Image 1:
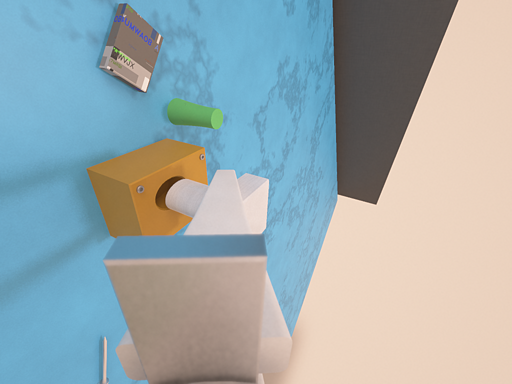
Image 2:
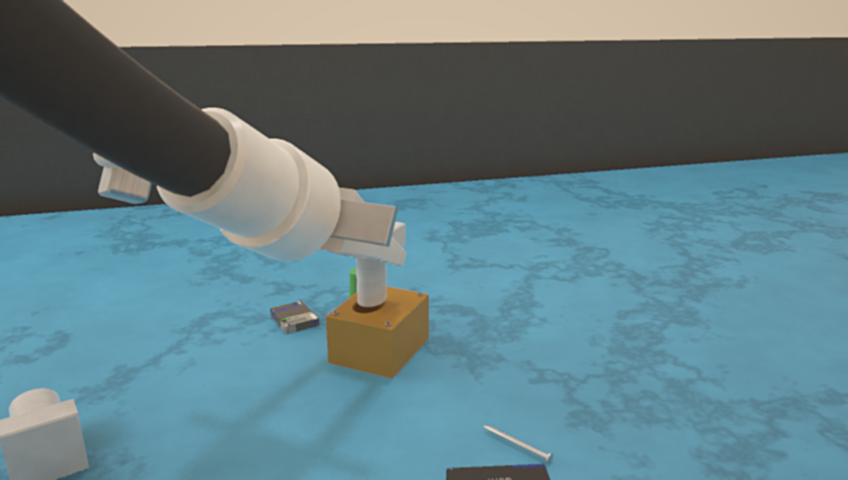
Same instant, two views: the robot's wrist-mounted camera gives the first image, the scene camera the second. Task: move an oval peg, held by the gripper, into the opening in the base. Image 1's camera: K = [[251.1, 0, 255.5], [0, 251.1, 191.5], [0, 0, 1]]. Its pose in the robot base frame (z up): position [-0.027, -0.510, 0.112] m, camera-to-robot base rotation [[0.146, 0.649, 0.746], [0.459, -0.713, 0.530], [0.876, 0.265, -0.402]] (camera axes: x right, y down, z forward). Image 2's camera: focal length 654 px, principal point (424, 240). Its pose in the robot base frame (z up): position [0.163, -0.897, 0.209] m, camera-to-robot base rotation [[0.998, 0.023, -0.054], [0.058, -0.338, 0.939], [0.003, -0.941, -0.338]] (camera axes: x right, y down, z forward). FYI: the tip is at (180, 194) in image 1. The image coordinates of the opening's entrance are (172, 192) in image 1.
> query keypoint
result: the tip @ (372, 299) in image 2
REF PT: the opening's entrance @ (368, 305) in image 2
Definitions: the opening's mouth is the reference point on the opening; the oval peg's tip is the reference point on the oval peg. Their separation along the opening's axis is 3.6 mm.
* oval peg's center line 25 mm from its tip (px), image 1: (209, 204)
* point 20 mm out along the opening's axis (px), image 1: (195, 201)
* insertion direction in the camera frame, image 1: [-0.88, -0.27, 0.40]
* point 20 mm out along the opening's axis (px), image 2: (367, 281)
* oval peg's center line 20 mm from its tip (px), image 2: (371, 275)
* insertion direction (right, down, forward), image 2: [0.00, 0.94, 0.34]
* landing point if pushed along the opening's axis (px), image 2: (372, 303)
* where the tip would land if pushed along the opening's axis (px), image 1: (176, 192)
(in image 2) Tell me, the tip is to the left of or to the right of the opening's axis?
right
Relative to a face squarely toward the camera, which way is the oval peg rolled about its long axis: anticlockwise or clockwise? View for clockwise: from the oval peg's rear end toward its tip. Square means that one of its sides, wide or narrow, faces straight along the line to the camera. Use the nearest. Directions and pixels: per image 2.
clockwise
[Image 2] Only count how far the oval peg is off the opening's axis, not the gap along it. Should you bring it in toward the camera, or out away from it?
In toward the camera
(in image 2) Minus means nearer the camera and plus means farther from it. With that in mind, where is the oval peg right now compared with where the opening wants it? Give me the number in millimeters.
+2.3 mm
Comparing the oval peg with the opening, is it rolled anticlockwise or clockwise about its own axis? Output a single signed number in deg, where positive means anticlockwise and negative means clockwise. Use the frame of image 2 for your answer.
-1
